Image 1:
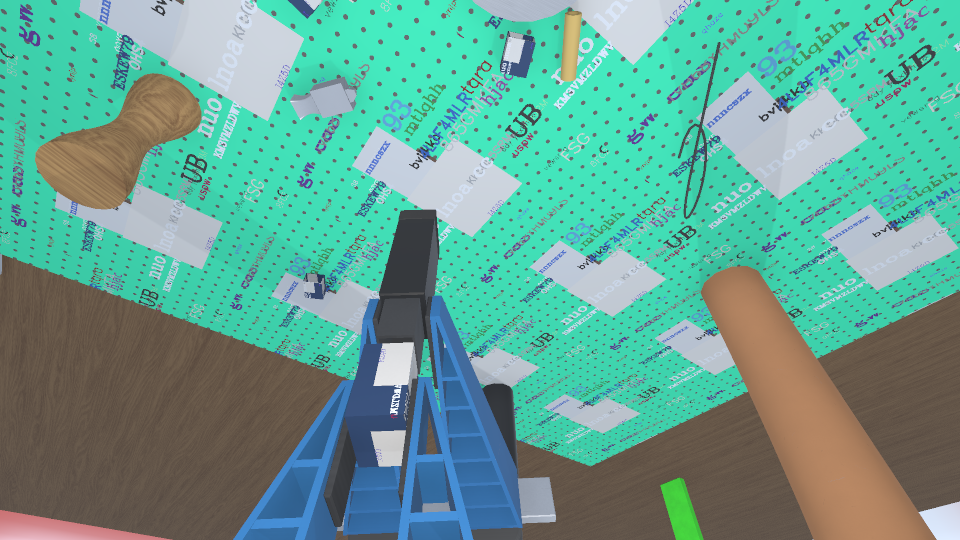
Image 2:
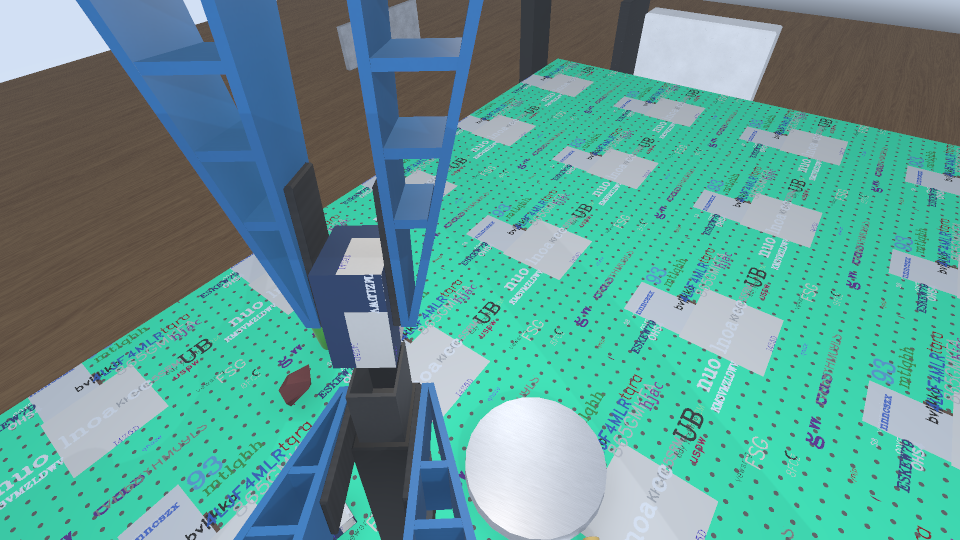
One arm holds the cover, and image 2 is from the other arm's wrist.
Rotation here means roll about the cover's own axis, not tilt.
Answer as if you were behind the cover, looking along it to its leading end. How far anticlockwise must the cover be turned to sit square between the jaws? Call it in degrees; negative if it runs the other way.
0

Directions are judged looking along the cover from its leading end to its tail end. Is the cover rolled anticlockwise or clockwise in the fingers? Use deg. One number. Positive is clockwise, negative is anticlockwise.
0
